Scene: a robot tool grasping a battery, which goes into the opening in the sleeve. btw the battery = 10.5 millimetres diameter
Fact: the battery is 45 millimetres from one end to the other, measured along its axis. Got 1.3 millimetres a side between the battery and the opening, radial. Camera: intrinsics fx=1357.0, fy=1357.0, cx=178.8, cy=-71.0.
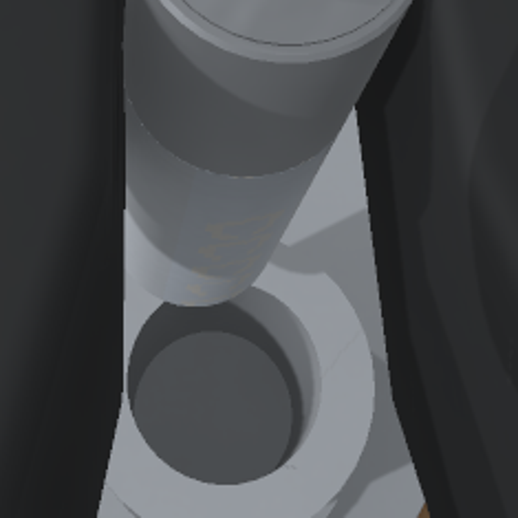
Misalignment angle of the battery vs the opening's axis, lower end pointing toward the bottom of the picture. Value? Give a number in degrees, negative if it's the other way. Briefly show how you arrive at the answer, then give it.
Lower end at (193, 223)
30 mm back along its center line: (241, 58)
If it were straight, that would be at (207, 70)
The difference has a component of 12.5 px toward the top of the picture
At about 21.69 px/mm, that's 12.5 / 21.69 = 0.6 mm
Its upper end leans asin(0.6 / 30) = 1° that way, so its lower end points toward the bottom of the picture
Answer: 1
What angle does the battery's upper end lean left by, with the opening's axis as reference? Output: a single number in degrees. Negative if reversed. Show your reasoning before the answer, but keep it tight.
Lower end at (193, 223)
30 mm back along its center line: (241, 58)
If it were straight, that would be at (207, 70)
The difference has a component of 34.3 px right
At about 22.84 px/mm, that's 34.3 / 22.84 = 1.5 mm
Its upper end leans asin(1.5 / 30) = 3° that way, so its lower end points left
Answer: -3
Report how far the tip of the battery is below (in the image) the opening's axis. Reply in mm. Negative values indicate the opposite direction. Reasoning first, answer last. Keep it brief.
Lower end at (193, 223), opening at (224, 379)
Gap along the axis ≈ 9.4 mm
Pushed straight in, it lands at (190, 254)
Its miss has a component of 125.8 px toward the top of the picture
Scale that way ≈ 14.94 px/mm
Offset = 125.8 / 14.94 = 8.4 mm
Answer: -8.4
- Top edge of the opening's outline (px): (222, 281)
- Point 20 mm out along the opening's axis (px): (239, 335)
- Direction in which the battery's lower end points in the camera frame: [-0.06, 0.44, 0.90]
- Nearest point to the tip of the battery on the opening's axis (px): (230, 361)
